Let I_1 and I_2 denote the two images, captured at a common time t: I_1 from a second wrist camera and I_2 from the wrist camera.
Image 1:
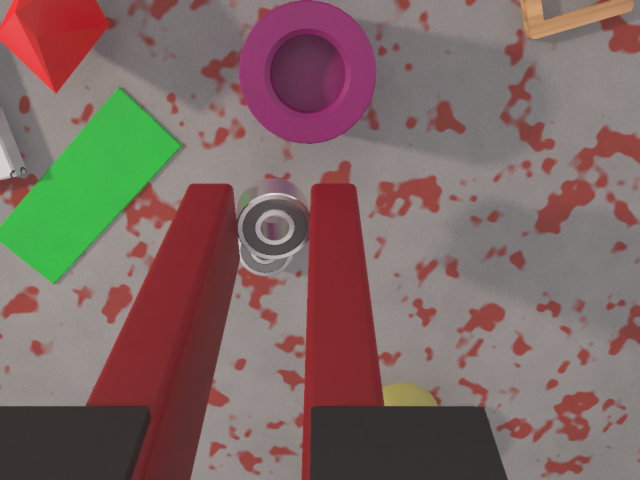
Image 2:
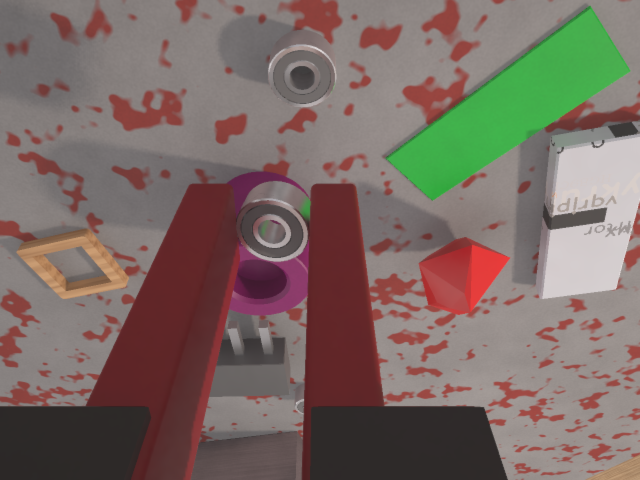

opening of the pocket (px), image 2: x=256, y=283
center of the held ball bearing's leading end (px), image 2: x=279, y=212

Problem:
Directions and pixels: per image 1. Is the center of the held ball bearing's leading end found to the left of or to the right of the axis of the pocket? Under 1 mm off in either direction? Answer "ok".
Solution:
left

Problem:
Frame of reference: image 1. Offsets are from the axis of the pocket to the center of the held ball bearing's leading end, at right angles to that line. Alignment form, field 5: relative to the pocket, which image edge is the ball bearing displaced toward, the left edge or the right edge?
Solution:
Left edge
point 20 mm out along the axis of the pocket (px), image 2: x=249, y=342

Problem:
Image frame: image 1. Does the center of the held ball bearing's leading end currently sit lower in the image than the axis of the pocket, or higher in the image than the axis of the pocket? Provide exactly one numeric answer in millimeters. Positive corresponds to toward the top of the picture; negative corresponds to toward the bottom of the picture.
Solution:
-31

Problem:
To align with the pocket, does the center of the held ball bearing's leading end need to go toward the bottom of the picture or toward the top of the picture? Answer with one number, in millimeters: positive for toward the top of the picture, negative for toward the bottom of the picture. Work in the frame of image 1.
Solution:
31
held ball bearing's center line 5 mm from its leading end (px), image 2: x=274, y=224
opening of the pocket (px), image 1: x=307, y=75
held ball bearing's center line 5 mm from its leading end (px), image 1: x=274, y=221
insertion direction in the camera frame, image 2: [0.00, -0.71, 0.71]
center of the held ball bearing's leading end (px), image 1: x=272, y=211
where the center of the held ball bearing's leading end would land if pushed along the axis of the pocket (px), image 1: x=274, y=206
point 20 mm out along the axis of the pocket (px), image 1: x=305, y=79

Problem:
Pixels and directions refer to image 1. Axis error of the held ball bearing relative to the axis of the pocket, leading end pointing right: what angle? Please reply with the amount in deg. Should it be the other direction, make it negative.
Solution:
-8

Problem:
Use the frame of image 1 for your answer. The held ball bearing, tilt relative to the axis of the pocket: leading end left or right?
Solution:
left

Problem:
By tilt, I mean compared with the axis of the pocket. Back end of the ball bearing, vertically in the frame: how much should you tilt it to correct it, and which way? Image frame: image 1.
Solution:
11°, up
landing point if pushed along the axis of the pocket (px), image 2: x=280, y=200

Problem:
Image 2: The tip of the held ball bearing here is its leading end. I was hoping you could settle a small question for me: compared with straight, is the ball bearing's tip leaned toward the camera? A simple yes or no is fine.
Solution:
No

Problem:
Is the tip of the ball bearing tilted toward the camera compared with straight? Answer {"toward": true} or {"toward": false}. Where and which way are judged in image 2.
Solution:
{"toward": false}
